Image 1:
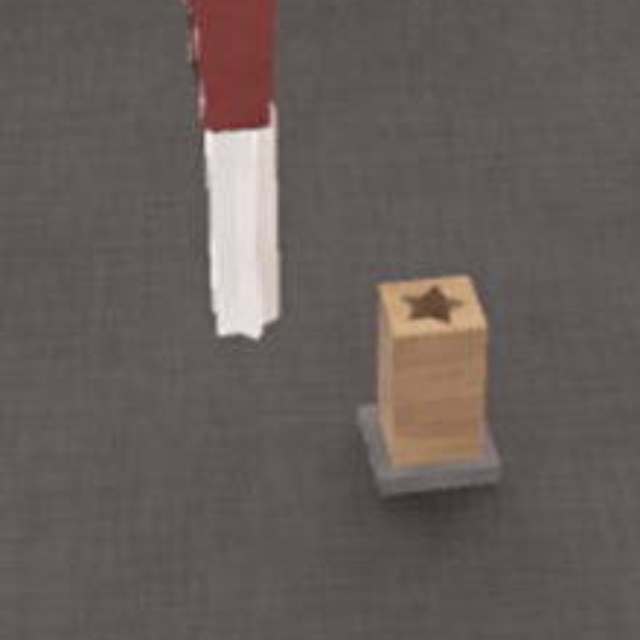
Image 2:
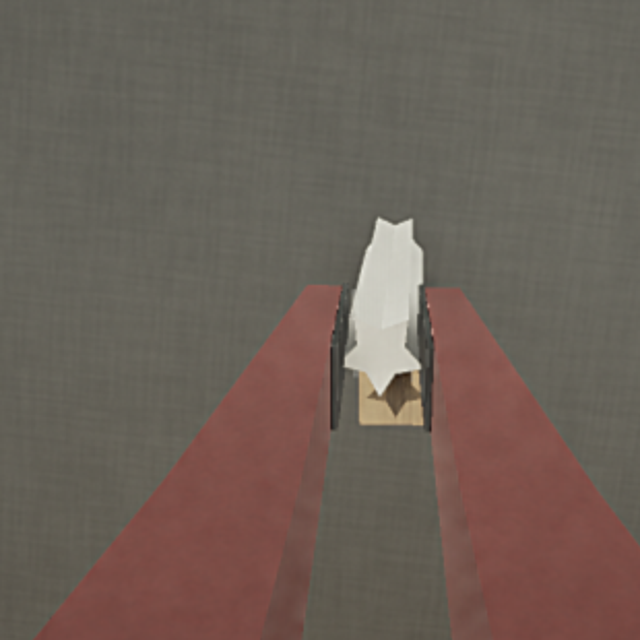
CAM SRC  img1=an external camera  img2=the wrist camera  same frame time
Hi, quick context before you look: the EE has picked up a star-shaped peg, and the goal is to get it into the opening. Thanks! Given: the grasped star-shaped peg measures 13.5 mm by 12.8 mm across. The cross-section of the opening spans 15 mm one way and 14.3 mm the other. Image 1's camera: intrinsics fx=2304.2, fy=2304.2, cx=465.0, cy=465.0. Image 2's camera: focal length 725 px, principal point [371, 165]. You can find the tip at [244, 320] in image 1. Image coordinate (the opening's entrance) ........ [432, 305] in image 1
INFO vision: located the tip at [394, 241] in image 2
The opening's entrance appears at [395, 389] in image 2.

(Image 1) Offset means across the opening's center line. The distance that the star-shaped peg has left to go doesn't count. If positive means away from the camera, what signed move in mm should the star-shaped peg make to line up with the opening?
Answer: +7.0 mm

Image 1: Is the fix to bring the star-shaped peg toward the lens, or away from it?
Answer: Away from the lens, 7.0 mm.

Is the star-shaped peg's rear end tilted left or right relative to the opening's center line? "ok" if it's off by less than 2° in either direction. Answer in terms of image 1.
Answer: ok

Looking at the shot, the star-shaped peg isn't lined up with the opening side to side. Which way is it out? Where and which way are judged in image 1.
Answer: Left

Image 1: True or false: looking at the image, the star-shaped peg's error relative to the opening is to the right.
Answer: False

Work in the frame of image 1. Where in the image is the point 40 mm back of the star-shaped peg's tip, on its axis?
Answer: [238, 159]

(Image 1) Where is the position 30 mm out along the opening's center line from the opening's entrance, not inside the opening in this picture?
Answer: [435, 184]

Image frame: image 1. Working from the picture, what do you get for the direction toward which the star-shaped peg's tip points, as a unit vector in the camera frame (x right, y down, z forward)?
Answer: [-0.04, 0.74, 0.67]

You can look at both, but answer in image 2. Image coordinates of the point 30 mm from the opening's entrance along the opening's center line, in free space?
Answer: [397, 454]

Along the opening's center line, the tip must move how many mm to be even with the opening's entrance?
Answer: 1.6 mm

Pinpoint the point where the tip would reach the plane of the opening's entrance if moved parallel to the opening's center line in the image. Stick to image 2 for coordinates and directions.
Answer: [394, 239]

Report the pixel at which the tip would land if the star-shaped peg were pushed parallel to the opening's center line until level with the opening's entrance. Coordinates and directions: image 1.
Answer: [244, 326]

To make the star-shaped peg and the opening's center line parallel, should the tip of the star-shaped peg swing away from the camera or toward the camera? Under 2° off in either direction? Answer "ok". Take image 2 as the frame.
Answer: ok
